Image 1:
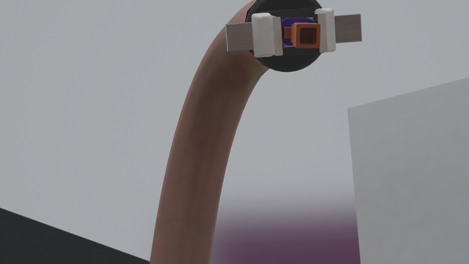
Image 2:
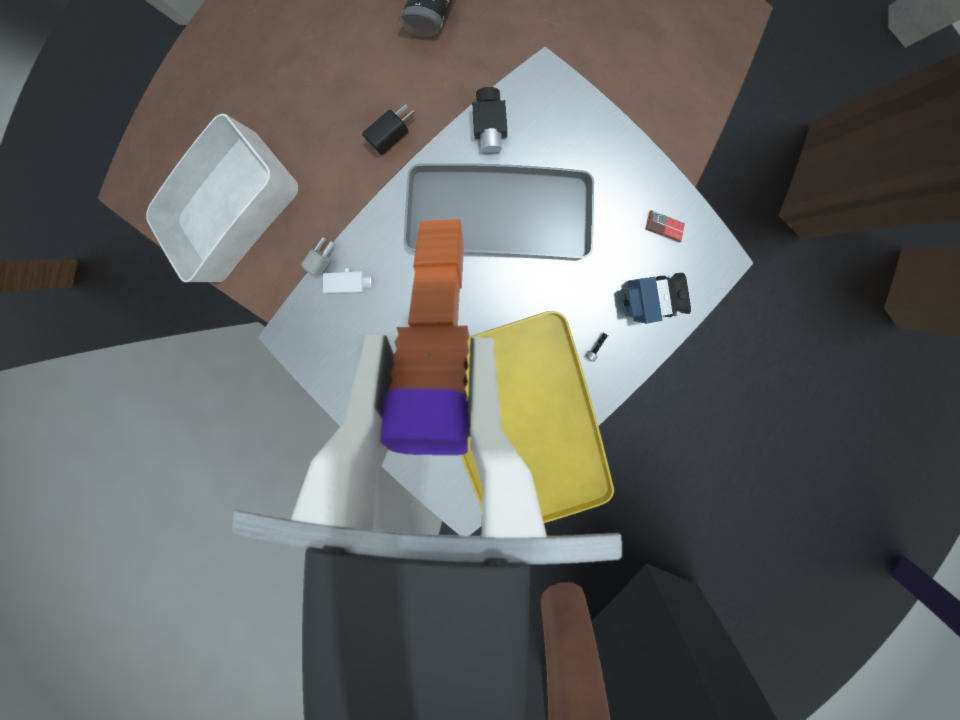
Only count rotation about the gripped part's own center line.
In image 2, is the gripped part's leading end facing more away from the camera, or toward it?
Away
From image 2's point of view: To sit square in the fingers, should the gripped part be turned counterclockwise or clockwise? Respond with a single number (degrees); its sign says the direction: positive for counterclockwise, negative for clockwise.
-5
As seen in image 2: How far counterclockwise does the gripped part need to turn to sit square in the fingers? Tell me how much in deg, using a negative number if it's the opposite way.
-5
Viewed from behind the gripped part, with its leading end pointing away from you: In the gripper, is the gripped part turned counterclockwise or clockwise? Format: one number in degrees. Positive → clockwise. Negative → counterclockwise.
-5
